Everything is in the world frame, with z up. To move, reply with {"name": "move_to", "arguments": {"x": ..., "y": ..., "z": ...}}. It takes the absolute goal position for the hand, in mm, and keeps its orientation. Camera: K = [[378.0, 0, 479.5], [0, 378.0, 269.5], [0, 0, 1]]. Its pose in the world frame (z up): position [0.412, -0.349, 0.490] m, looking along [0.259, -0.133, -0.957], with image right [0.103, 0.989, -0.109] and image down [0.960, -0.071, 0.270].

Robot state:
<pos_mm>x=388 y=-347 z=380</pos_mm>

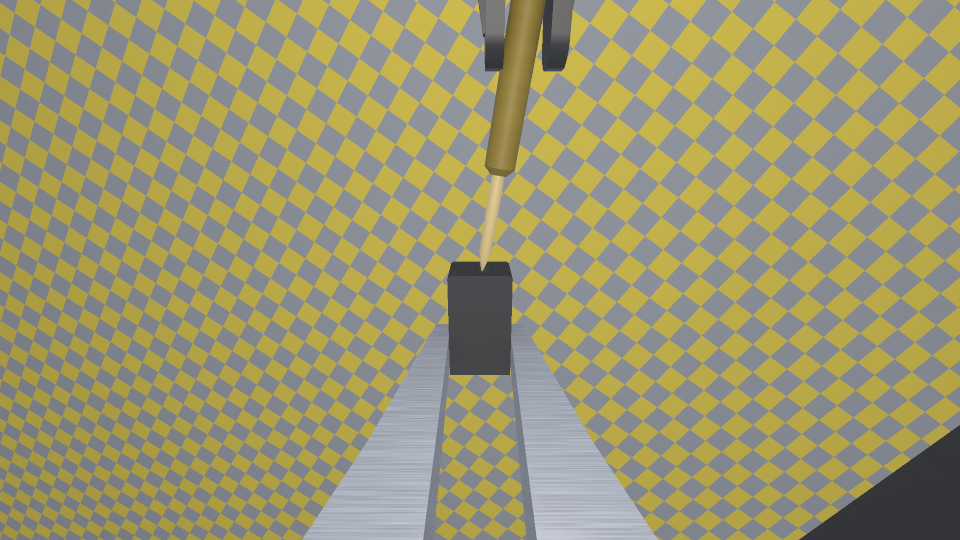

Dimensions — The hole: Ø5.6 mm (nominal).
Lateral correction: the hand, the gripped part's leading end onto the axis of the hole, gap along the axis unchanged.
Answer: {"name": "move_to", "arguments": {"x": 388, "y": -347, "z": 379}}
